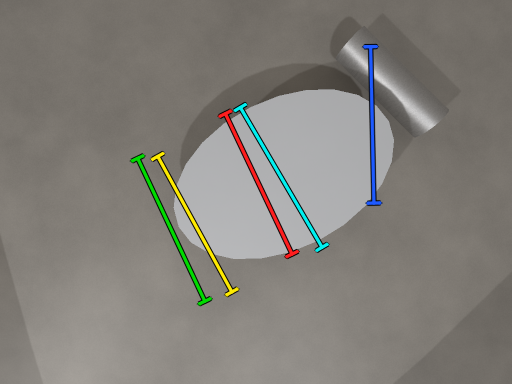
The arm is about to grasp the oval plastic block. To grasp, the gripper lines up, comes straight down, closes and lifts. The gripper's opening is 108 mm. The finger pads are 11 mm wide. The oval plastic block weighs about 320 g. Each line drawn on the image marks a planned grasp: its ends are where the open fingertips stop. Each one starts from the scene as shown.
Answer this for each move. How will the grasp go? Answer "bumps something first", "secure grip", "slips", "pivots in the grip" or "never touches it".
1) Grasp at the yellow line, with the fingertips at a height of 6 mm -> slips
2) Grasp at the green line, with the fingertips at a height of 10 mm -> never touches it
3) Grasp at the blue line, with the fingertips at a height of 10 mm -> bumps something first
